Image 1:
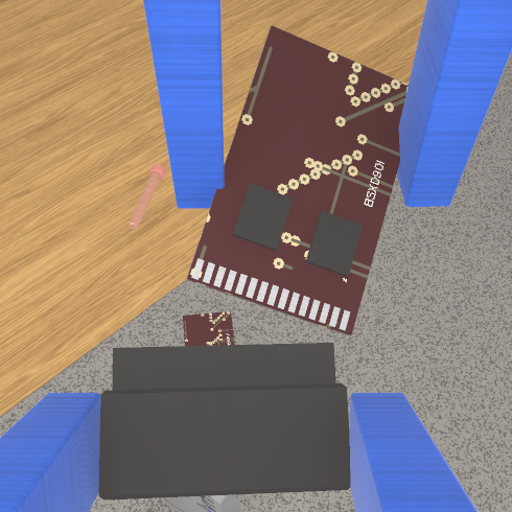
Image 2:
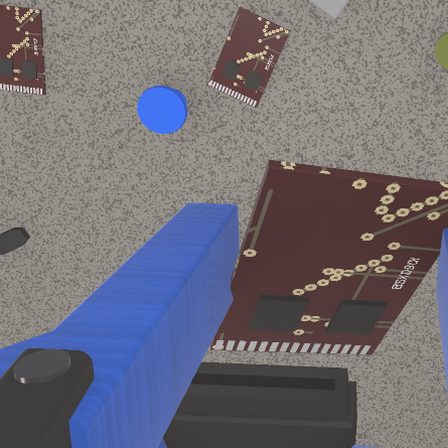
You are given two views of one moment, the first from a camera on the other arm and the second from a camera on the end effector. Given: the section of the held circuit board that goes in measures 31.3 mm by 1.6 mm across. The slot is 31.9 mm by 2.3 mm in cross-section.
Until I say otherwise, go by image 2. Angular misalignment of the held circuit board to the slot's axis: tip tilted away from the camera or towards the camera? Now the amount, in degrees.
8° away

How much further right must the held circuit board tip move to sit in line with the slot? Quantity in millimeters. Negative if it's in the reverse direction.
-9

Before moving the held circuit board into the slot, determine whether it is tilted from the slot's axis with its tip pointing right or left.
Left

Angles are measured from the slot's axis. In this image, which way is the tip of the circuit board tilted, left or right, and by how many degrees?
Left, 17 degrees

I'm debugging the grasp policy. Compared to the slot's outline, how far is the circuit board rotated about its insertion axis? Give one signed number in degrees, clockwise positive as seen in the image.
-11°

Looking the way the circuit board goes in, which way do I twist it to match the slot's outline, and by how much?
Clockwise, 11°

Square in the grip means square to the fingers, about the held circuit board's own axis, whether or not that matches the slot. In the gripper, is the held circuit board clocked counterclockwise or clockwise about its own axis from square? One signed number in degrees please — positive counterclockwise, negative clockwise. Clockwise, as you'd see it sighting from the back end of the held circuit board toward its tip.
10
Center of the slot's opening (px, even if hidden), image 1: (224, 348)
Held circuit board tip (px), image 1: (270, 308)
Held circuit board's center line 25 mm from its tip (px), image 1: (309, 181)
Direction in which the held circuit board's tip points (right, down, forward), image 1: [-0.28, 0.94, -0.19]
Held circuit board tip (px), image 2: (293, 349)
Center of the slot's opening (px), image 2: (253, 380)
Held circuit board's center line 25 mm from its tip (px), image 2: (329, 277)
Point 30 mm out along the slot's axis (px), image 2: (232, 285)
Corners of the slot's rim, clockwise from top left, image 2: (174, 371), (335, 378), (334, 388), (170, 382)
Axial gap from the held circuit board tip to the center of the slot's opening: 7 mm
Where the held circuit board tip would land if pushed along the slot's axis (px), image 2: (296, 370)
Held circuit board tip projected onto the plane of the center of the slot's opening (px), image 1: (271, 349)
